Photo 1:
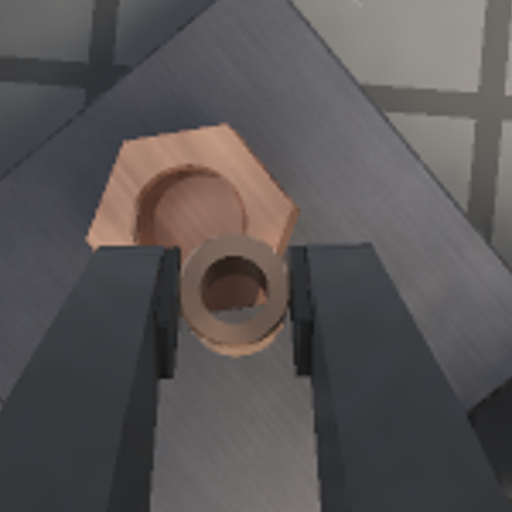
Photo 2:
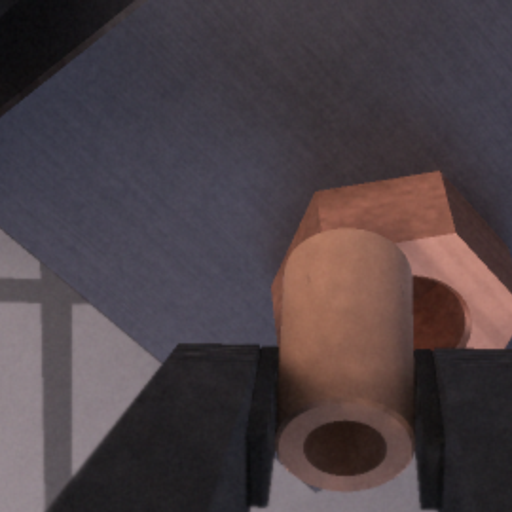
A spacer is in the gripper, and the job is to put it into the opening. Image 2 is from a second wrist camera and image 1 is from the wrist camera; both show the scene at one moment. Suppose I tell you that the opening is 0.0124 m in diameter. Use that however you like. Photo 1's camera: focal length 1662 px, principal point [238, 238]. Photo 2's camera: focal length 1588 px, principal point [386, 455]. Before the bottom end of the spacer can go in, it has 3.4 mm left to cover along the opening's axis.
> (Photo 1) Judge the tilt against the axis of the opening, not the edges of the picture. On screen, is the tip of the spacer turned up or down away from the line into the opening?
down
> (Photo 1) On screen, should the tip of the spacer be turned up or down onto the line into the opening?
up
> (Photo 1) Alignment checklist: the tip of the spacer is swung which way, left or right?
left
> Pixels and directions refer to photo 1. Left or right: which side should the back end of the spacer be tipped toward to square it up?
Left
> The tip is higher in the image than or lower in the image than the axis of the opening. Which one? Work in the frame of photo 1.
lower
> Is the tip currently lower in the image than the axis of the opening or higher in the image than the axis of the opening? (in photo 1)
lower
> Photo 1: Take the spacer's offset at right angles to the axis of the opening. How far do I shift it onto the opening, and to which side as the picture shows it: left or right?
5.9 mm to the left
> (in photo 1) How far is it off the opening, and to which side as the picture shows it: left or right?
5.9 mm to the right
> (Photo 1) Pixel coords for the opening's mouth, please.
[188, 223]
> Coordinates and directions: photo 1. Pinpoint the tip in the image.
[235, 304]
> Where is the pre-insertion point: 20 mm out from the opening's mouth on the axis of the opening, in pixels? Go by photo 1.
[160, 216]
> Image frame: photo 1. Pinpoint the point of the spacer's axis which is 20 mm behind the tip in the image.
[234, 290]
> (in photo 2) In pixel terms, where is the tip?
[348, 277]
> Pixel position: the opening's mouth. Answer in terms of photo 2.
[402, 331]
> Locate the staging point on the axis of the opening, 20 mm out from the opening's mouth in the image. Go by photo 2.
[431, 476]
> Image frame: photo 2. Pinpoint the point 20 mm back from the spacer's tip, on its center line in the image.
[345, 442]
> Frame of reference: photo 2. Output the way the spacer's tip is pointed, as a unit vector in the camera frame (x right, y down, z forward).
[0.00, -0.75, 0.66]
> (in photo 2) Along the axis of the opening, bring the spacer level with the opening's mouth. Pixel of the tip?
[344, 255]
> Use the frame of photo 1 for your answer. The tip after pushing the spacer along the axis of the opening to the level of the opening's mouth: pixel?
[239, 304]
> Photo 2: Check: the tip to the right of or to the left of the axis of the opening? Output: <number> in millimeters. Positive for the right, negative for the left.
-4.1
